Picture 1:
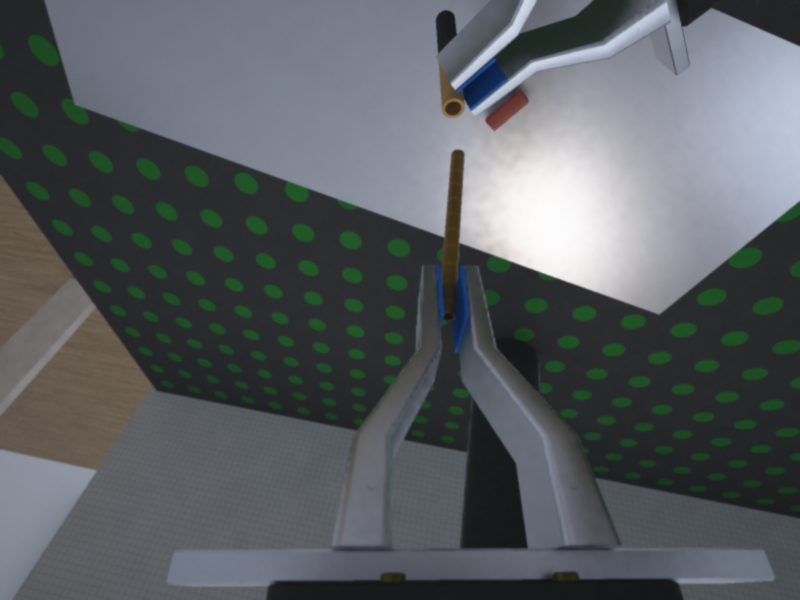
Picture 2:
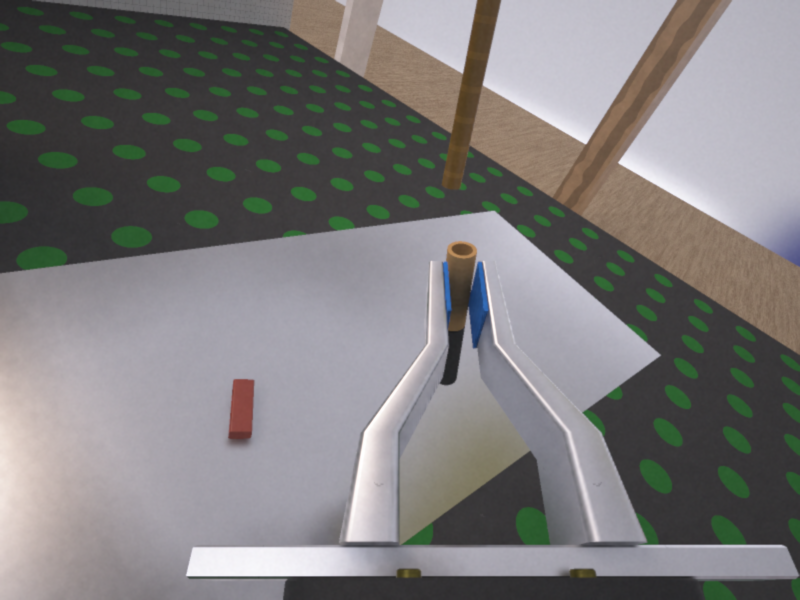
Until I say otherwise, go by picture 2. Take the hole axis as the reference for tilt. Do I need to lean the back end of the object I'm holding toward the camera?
Yes.
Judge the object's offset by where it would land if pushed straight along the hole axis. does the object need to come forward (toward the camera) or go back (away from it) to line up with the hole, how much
forward, 2 mm
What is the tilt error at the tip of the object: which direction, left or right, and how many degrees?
Left, 6°
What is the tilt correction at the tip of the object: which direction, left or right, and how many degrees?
Right, 6°
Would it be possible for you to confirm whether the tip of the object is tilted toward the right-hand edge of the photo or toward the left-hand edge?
It is tilted toward the left-hand edge.
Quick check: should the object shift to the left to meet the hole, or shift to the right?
It should shift to the right.
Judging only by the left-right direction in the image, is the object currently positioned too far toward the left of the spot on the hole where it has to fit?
Yes
